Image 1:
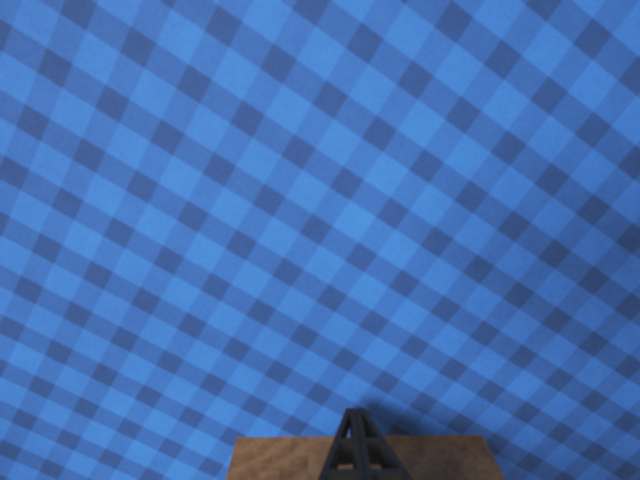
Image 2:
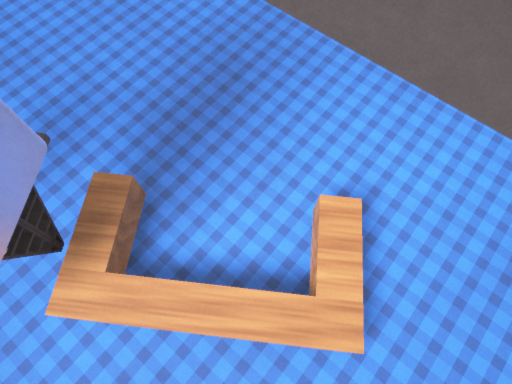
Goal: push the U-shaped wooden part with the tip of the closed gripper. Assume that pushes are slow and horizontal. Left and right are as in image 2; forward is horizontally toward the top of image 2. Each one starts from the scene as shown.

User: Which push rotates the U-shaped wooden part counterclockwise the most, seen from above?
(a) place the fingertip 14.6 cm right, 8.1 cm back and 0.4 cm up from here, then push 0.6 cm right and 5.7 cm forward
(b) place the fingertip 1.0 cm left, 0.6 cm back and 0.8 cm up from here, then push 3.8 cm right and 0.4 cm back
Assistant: (a)

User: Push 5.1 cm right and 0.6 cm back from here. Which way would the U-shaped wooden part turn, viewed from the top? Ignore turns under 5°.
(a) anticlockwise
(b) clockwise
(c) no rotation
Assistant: c

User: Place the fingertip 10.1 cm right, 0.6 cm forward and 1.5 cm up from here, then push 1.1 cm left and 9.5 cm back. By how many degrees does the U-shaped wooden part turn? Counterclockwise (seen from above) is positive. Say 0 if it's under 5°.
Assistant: 0

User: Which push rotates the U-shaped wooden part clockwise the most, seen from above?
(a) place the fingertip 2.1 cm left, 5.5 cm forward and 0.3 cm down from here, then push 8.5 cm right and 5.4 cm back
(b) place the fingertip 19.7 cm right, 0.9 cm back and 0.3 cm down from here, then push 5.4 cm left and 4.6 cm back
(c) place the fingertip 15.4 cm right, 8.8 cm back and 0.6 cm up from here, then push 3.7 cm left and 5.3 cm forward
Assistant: (b)

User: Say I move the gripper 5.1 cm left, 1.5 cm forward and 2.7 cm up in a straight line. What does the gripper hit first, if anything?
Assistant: Nothing

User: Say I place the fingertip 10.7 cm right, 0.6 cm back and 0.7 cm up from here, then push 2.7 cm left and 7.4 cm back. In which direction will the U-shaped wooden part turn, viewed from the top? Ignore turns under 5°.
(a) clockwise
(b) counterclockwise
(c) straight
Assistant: a

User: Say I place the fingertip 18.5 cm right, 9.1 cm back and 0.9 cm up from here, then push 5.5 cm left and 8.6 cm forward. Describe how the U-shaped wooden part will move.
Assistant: It slides, and turns counterclockwise by about 30° (seen from above).

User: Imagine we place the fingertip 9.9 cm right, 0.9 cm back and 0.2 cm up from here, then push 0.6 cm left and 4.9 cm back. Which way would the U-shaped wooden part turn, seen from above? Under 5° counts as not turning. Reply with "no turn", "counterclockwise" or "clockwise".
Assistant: no turn

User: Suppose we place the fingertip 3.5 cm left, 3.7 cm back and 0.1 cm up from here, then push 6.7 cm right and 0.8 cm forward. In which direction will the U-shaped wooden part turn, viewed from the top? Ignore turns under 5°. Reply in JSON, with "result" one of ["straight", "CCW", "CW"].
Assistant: {"result": "straight"}
